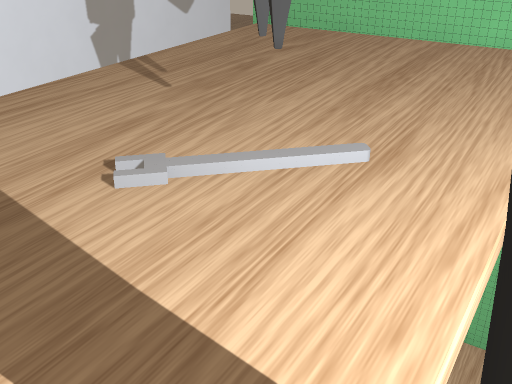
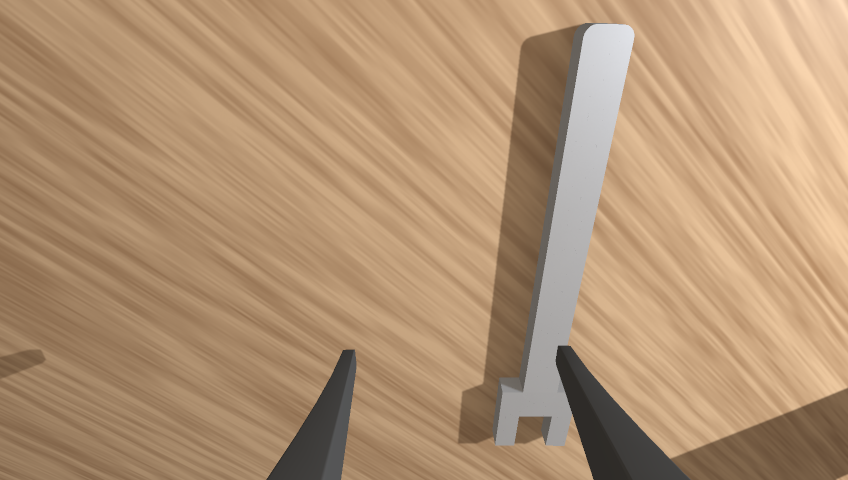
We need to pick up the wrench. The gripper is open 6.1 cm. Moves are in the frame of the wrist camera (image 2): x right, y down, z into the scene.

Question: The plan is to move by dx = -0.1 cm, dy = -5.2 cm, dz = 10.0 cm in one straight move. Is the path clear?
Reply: No

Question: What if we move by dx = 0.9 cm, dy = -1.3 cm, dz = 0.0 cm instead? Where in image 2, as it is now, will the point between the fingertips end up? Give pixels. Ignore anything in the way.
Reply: (486, 312)

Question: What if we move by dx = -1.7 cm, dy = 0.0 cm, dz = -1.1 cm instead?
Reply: (398, 365)

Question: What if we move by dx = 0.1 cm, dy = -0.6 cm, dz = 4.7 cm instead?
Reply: (450, 309)

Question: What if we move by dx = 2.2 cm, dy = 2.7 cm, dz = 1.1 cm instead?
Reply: (521, 428)

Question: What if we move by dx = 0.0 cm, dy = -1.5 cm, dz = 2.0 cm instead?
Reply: (452, 296)

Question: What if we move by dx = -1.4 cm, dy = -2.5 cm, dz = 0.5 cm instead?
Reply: (410, 271)

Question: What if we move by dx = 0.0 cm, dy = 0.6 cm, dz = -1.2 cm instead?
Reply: (459, 387)

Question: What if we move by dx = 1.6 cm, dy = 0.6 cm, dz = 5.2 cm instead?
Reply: (486, 336)
